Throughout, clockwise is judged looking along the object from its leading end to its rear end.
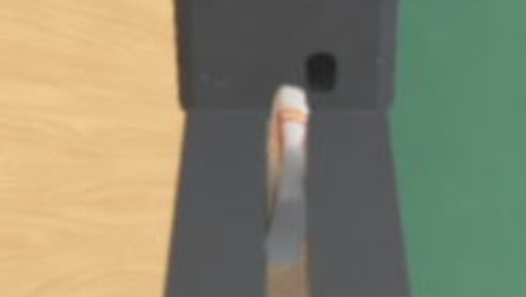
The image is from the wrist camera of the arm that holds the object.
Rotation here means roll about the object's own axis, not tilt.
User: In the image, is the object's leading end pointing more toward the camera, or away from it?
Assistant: away
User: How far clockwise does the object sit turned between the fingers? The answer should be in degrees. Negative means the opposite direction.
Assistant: -12
